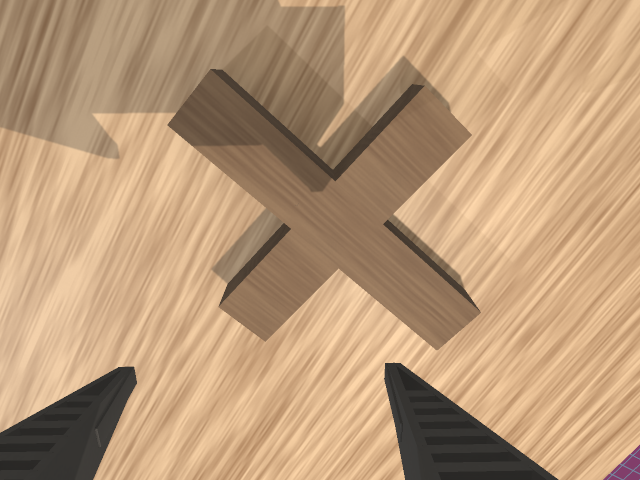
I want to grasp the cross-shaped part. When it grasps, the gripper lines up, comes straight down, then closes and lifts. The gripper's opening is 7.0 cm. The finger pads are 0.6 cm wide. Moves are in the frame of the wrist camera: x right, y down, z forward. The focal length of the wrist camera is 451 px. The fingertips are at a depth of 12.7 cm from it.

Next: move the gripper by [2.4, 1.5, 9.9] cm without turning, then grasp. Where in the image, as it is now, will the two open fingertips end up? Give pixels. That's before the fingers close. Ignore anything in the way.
[264, 346] and [403, 344]

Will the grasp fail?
Yes.
